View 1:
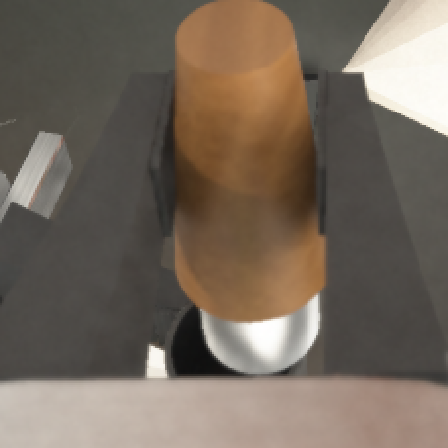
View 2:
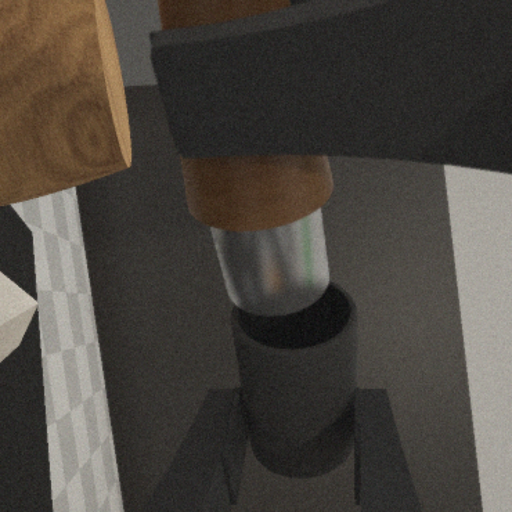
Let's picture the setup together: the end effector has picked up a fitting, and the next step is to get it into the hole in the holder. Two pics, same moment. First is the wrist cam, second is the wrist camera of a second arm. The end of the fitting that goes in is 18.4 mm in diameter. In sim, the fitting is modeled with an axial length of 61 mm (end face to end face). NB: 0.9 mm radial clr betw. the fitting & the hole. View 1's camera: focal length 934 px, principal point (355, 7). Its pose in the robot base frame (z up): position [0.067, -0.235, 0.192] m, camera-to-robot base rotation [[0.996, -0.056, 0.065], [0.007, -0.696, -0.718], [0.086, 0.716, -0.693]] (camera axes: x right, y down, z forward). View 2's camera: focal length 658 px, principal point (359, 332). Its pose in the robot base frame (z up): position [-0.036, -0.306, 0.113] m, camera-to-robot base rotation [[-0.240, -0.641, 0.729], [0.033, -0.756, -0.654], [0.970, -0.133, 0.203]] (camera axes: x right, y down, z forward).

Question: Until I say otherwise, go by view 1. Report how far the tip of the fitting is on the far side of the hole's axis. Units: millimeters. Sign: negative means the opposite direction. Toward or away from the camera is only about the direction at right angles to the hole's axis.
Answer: 1.1
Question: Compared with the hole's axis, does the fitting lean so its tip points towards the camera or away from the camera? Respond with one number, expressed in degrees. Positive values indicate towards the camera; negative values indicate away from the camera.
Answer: 4.5
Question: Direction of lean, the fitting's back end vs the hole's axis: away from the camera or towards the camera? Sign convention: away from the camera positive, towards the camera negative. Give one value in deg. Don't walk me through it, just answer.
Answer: 4.5
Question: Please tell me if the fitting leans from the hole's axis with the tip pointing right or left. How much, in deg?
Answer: 1.4° left
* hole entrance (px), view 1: (234, 343)
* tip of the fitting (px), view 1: (262, 322)
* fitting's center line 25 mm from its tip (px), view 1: (253, 226)
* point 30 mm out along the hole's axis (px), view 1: (215, 243)
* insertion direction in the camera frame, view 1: [-0.01, 0.71, 0.70]
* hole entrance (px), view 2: (294, 310)
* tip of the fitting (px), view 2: (279, 284)
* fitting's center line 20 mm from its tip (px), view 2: (259, 185)
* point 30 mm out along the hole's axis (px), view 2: (282, 153)
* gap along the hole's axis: 2.7 mm
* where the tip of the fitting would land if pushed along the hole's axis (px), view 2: (280, 296)
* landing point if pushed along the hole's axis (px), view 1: (263, 330)
